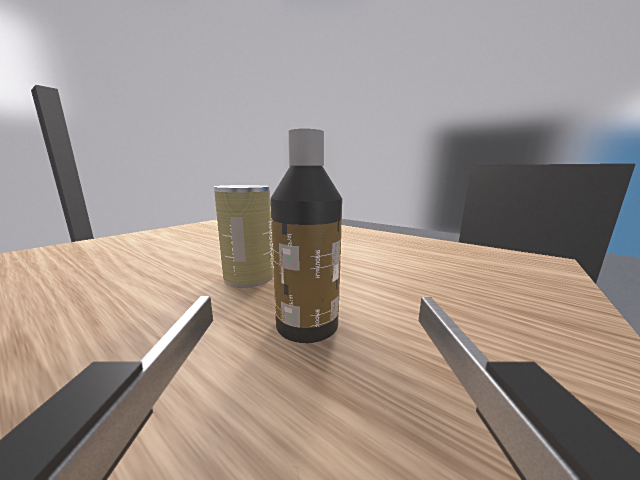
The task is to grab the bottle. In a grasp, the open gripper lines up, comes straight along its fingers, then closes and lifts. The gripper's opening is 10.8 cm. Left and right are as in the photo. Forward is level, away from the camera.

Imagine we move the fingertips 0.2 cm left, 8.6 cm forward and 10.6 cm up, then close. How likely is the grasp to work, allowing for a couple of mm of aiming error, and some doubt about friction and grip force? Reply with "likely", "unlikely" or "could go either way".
unlikely
